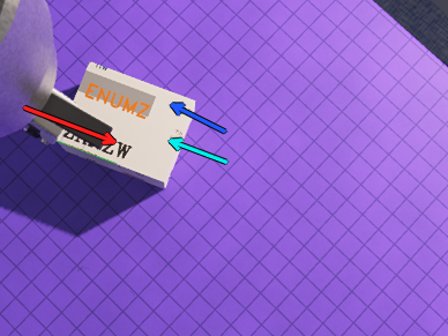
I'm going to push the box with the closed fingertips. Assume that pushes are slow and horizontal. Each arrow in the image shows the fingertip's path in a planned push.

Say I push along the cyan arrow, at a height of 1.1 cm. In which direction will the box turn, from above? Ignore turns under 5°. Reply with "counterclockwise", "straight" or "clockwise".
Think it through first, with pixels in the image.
The push goes from (225, 161) to (171, 141).
In the image, it goes mostly left.
The center of mass is at (128, 127).
The push's line passes through the center of mass.
Pushing left, through the center of mass, slides it with almost no turn.
Answer: straight
